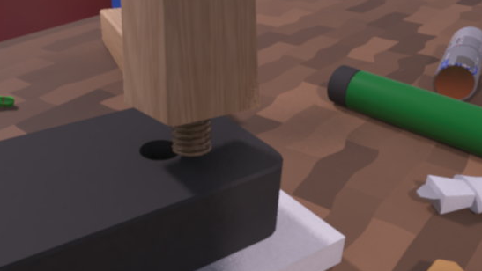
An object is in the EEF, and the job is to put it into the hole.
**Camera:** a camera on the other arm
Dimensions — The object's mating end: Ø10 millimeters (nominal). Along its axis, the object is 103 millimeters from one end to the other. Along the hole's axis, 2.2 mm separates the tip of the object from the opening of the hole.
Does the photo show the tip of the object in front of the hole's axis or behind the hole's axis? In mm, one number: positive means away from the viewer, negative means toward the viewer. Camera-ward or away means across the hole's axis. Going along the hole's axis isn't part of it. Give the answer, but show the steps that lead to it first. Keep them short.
Leading end at (192,149), hole at (160,149)
Gap along the axis ≈ 2.2 mm
Pushed straight in, it lands at (192,157)
Its miss has a component of 7.9 px toward the viewer
Scale that way ≈ 2.0 px/mm
Offset = 7.9 / 2.0 = 4.0 mm
=> -4.0
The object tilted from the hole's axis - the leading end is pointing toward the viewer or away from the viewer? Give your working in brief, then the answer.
If it were straight, the object would be seen about 60° from end-on
It's seen about 69° from end-on
Its top leans 69 - 60 = 9° away from the viewer, so its leading end points toward the viewer
=> toward
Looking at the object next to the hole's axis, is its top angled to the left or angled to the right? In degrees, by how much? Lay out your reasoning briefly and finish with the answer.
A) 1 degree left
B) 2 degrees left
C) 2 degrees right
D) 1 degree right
Leading end at (192,149)
30 mm back along its center line: (187,27)
If it were straight, that would be at (192,31)
The difference has a component of 3.9 px to the left
At about 4.47 px/mm, that's 3.9 / 4.47 = 0.9 mm
Its top leans asin(0.9 / 30) = 2° that way, so its leading end points to the right
=> B
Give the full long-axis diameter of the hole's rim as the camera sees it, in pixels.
42 px
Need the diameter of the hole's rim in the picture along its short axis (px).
21 px
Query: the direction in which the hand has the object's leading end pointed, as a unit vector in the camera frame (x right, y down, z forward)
[0.02, 0.93, 0.36]
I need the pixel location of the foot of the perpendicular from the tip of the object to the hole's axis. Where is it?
(159,142)
